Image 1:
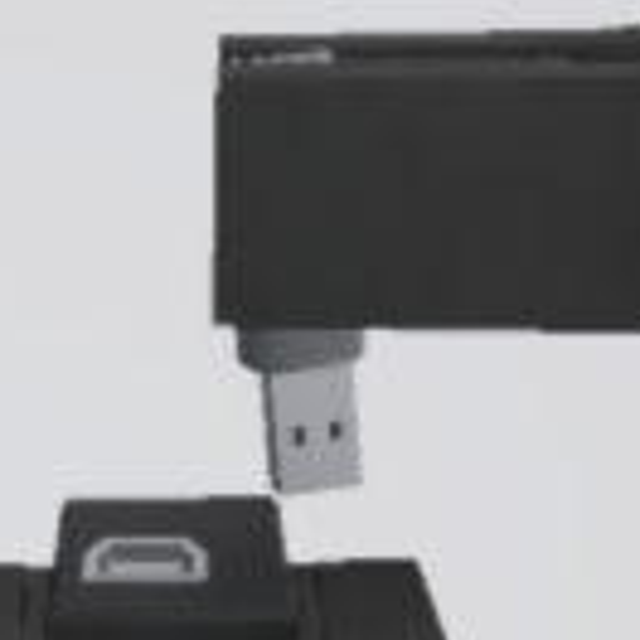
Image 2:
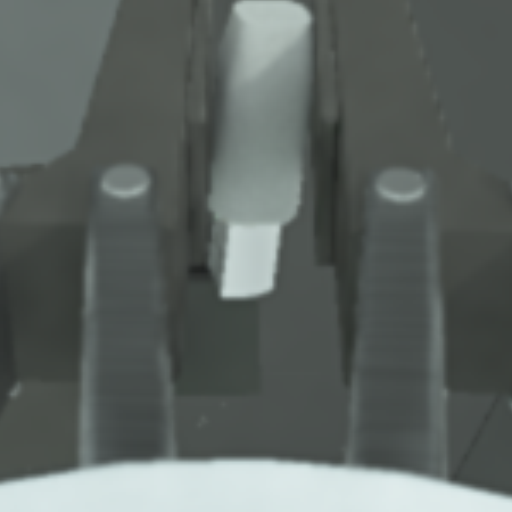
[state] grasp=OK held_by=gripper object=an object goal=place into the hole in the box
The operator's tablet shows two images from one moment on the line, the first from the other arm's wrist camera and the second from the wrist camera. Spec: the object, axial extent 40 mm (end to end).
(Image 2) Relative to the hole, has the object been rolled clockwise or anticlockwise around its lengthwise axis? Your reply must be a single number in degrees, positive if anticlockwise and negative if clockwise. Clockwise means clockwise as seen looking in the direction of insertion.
13

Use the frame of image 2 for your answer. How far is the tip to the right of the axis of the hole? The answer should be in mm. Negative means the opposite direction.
14.2

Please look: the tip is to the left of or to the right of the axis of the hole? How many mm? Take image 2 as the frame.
14.2 mm right

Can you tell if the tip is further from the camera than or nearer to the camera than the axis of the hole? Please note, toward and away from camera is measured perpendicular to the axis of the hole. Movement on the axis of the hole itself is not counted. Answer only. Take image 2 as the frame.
Nearer

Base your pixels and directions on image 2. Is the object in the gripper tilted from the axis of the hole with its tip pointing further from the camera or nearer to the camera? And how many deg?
5° nearer

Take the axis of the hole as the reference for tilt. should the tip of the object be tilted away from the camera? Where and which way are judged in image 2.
yes

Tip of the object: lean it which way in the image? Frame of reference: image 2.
Right

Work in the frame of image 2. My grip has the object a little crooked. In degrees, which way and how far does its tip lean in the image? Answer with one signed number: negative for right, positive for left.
8°
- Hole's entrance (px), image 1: (145, 558)
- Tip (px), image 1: (311, 485)
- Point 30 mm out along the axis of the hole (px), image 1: (140, 227)
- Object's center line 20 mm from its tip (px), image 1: (294, 276)
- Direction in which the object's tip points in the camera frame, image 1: [0.12, 0.96, 0.27]
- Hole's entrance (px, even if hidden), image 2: (137, 223)
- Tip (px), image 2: (240, 281)
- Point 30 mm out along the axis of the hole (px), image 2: (123, 47)
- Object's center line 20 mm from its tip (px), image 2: (255, 152)
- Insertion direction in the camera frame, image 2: [0.07, 0.87, 0.48]
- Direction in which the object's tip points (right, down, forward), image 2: [-0.07, 0.91, 0.40]
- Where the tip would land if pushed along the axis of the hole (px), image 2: (240, 289)
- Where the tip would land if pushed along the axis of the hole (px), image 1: (311, 499)
